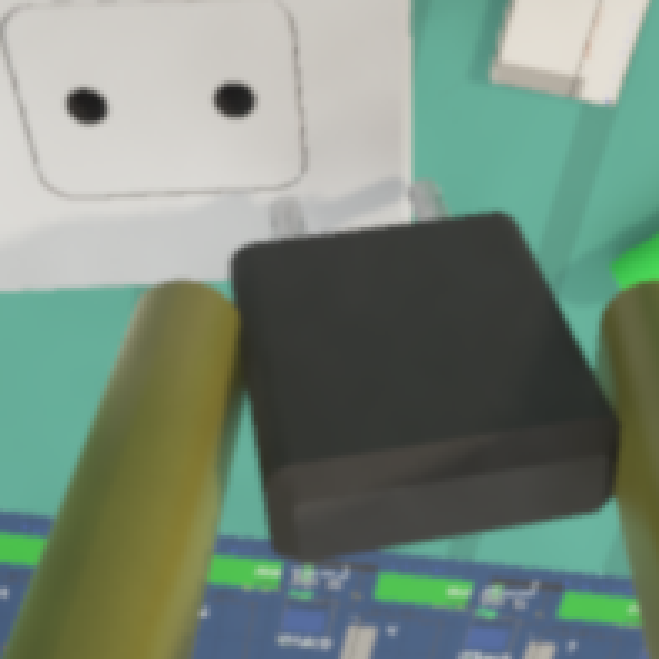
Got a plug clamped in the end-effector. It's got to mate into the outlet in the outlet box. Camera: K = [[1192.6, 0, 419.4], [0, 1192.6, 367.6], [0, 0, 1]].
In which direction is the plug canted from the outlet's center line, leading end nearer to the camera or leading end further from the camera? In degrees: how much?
further, 6 degrees
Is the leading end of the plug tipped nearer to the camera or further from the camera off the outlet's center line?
further
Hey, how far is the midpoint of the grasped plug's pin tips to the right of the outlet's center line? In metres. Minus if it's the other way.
0.0258
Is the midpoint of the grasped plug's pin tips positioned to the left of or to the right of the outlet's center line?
right
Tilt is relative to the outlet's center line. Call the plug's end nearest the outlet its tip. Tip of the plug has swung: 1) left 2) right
1
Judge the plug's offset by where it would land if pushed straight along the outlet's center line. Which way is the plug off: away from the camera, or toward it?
away
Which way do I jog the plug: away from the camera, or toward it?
toward
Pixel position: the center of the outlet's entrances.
x=161, y=103
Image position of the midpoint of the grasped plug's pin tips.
x=353, y=199
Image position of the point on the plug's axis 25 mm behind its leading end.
x=388, y=304
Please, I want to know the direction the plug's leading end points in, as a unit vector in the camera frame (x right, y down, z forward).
[-0.21, -0.62, 0.76]
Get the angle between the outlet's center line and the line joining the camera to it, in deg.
33 degrees
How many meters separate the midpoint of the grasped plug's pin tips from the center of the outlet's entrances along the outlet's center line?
0.0041 m
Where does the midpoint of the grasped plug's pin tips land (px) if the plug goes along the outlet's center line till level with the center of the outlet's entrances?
x=352, y=181
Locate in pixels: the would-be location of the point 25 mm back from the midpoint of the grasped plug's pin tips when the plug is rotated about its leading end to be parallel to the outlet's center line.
x=360, y=322
